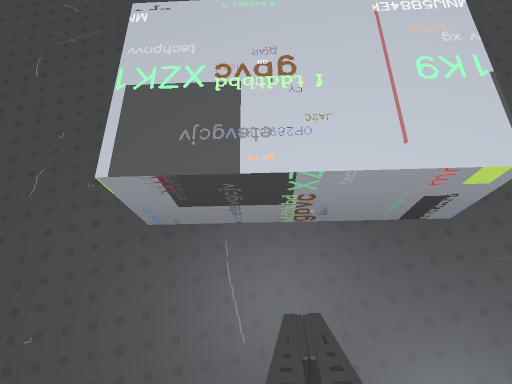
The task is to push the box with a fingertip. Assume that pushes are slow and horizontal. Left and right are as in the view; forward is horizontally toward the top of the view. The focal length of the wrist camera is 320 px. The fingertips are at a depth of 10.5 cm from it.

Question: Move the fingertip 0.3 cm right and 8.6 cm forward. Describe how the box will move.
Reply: It slides along with almost no turn.

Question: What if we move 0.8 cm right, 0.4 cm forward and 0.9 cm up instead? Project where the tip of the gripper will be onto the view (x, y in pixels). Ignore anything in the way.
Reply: (328, 313)
